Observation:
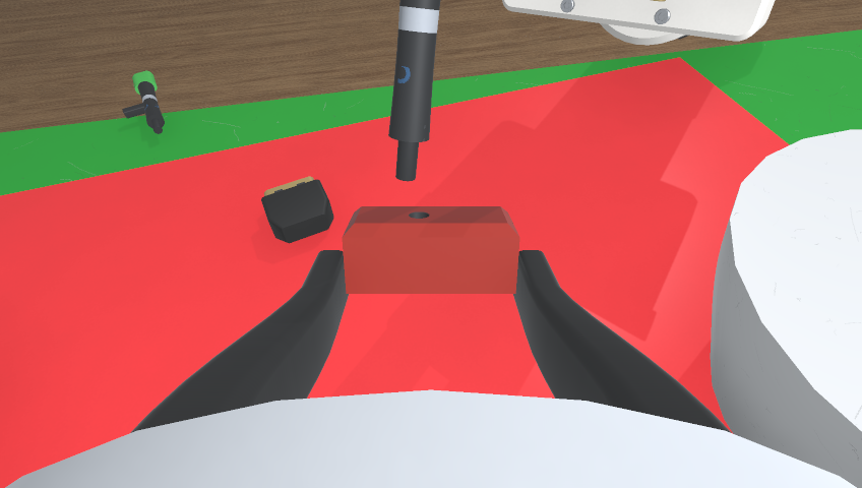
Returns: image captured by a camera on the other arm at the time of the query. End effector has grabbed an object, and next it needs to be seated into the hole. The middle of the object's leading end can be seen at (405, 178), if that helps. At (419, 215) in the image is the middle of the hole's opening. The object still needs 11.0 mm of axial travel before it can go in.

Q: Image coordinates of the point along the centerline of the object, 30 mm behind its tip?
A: (419, 14)
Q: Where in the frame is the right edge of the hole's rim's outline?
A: (428, 215)
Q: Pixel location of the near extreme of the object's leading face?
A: (405, 181)
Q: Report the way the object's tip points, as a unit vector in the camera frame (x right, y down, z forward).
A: [-0.10, 0.89, 0.43]
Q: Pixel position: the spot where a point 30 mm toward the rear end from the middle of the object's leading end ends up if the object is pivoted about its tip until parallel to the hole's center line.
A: (402, 13)
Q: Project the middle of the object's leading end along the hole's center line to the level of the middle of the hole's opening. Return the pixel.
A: (406, 229)
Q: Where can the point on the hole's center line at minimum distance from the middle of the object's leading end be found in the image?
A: (418, 167)
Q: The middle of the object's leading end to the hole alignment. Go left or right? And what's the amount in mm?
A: Right, 3 mm
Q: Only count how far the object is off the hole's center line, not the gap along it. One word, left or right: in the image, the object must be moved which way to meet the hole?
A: right
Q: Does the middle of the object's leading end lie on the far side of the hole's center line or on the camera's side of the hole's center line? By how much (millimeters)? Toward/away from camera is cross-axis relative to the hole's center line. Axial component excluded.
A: Camera's side, 9 mm
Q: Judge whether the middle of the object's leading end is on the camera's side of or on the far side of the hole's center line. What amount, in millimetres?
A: Camera's side, 9 mm
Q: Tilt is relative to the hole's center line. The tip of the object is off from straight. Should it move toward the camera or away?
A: toward
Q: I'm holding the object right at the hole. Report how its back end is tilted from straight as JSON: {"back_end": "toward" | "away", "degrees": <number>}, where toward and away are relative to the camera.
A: {"back_end": "toward", "degrees": 4}
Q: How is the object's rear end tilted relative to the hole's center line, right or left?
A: Right
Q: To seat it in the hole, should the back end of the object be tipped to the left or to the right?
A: left
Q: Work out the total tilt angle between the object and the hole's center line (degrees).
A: 7°
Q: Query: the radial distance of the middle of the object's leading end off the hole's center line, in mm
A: 10 mm
